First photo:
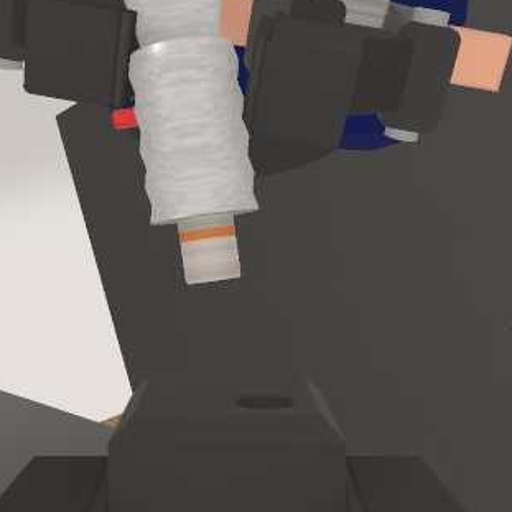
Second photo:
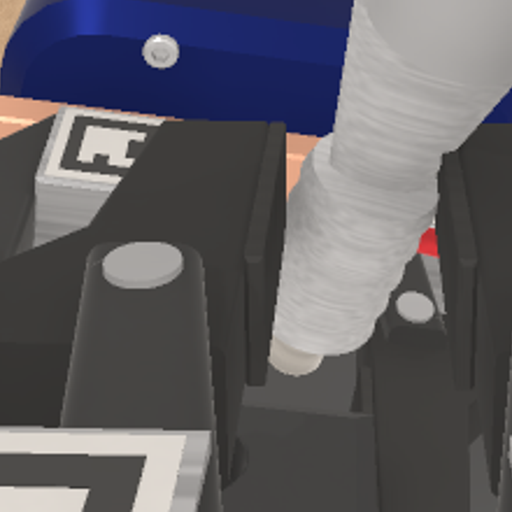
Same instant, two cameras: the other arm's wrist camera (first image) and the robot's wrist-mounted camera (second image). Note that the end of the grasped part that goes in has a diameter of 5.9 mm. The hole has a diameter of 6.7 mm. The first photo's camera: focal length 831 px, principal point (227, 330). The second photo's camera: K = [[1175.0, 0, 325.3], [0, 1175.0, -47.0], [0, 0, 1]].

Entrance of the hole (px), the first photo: (264, 401)
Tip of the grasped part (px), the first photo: (213, 280)
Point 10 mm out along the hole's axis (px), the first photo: (265, 312)
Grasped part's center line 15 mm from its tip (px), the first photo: (193, 138)
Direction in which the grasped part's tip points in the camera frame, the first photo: [0.14, 0.99, 0.08]
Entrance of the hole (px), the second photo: (211, 454)
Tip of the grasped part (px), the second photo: (291, 347)
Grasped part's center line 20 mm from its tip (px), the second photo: (360, 206)
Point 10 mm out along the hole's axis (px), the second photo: (223, 388)
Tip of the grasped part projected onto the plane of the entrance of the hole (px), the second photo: (271, 440)
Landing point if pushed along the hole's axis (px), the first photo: (214, 406)
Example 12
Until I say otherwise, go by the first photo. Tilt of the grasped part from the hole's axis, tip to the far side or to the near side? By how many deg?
4° to the near side
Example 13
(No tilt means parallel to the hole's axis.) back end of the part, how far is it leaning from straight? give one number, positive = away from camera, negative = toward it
+4°
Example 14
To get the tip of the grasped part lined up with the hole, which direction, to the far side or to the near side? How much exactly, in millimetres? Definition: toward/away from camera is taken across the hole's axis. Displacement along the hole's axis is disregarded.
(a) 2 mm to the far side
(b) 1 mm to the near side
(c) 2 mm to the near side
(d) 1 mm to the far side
a
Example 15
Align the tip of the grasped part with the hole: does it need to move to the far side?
Yes
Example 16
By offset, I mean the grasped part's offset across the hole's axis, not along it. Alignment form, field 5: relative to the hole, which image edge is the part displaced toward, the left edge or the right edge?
Left edge
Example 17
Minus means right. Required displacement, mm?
-6 mm
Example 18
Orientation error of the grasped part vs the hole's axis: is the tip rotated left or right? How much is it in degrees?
8° right
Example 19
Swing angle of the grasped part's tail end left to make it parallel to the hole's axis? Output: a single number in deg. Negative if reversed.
-8
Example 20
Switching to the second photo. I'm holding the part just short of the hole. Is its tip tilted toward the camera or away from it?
Away from the camera.
